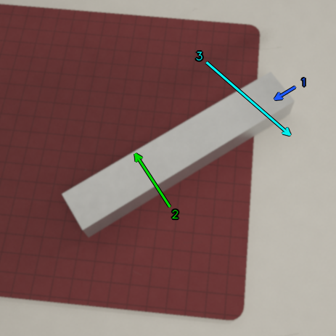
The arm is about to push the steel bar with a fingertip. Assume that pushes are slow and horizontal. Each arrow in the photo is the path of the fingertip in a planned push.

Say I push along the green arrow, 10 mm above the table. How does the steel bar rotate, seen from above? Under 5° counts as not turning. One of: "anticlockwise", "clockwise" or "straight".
clockwise
